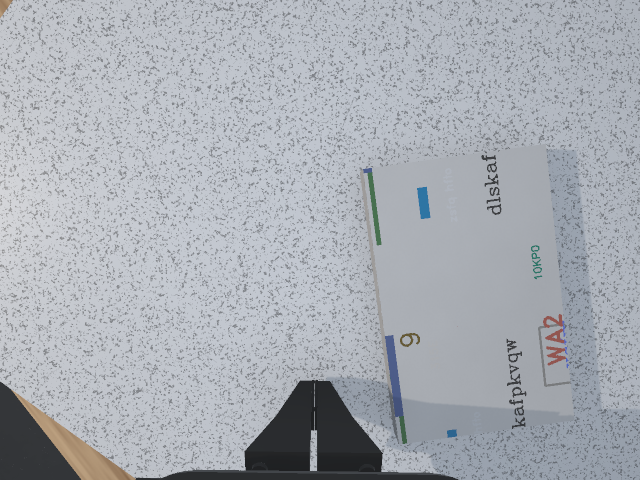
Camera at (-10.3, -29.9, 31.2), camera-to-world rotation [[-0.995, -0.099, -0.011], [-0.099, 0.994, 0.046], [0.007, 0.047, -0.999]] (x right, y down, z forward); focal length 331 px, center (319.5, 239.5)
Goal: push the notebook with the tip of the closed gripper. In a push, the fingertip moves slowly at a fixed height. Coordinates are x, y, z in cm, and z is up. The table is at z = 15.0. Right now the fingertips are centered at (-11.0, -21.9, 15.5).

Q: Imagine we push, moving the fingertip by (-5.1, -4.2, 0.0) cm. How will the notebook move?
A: It slides along with almost no turn.

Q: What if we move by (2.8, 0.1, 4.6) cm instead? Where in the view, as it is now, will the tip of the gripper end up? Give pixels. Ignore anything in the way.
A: (233, 453)

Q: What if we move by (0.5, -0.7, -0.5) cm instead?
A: (306, 371)

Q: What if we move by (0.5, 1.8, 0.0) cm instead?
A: (301, 426)
